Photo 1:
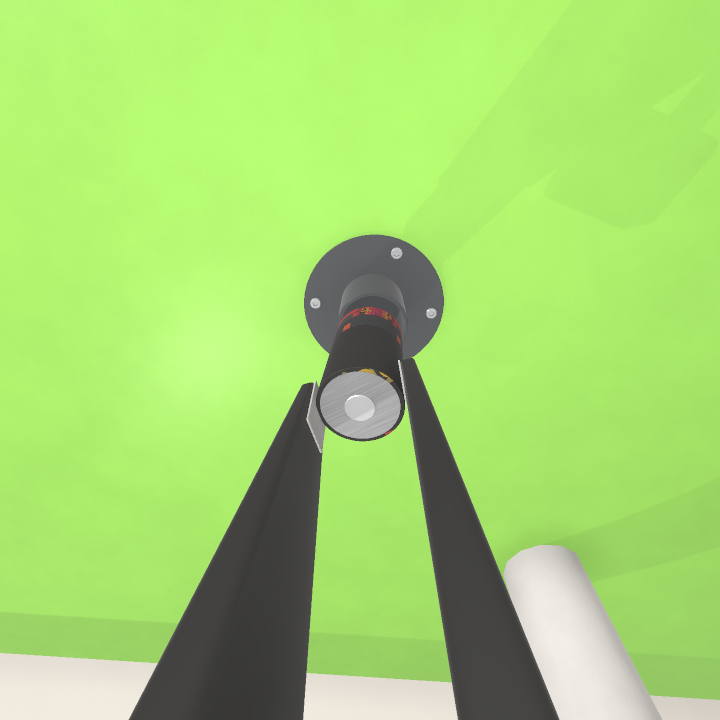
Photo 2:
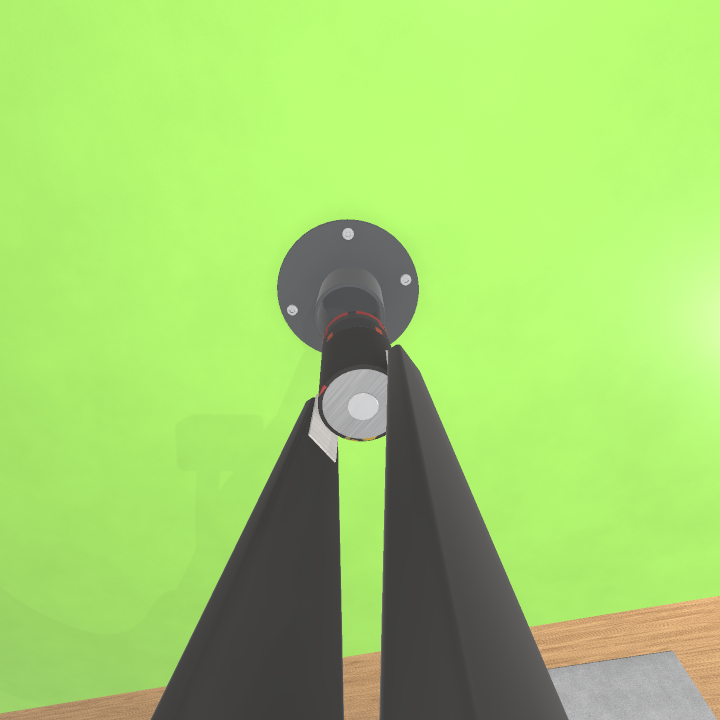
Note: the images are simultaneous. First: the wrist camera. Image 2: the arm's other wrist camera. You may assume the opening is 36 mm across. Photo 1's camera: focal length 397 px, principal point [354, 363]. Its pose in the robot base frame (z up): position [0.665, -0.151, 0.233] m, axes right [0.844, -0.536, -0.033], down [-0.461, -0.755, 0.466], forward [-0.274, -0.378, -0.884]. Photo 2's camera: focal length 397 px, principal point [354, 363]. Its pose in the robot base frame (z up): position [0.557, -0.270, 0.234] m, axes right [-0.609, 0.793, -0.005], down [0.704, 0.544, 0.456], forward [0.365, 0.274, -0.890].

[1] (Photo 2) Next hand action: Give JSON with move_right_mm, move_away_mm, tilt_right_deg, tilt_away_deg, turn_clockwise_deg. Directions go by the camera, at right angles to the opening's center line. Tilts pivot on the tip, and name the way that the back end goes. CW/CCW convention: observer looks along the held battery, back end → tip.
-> {"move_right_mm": -3.5, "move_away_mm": -3.3, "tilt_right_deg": -3, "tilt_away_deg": 2, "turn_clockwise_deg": 0}
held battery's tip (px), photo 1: [369, 337]
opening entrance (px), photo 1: [372, 326]
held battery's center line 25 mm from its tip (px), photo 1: [365, 360]
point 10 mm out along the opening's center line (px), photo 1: [372, 333]
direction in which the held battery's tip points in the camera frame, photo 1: [0.09, -0.47, 0.88]
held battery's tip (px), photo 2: [355, 342]
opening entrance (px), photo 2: [349, 318]
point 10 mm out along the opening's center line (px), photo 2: [349, 324]
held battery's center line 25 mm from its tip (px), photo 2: [357, 363]
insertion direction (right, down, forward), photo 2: [0.01, -0.46, 0.89]
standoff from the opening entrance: 24.8 mm
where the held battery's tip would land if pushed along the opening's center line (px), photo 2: [355, 323]
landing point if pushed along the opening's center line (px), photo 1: [369, 319]

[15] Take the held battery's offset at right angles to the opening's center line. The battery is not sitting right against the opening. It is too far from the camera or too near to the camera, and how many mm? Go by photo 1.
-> Too near to the camera, by 4.4 mm.

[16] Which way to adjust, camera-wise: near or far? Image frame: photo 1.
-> Far.

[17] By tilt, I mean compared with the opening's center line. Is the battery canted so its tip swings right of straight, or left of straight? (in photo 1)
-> Right

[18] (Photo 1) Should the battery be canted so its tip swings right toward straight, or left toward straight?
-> Left
